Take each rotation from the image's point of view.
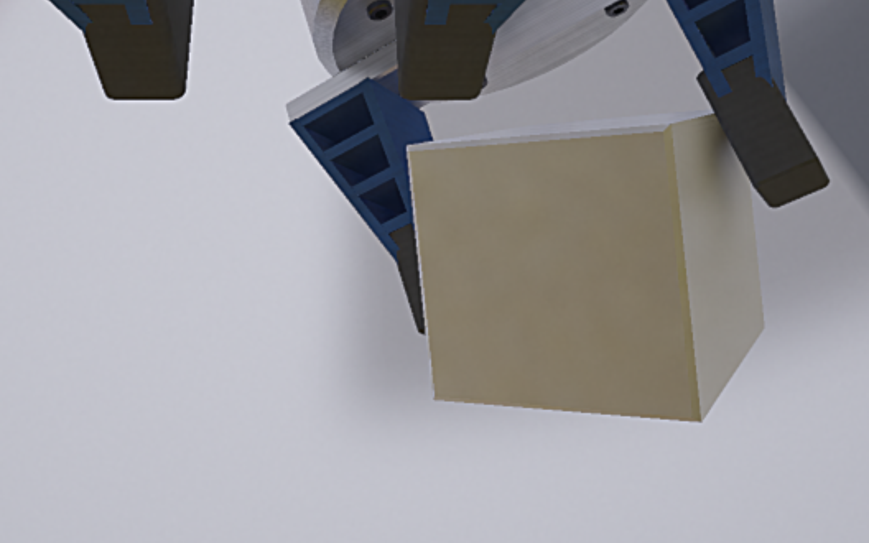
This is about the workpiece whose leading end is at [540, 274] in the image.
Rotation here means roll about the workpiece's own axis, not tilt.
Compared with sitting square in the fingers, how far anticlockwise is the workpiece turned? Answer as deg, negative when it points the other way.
-21.8
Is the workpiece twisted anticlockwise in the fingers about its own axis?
no
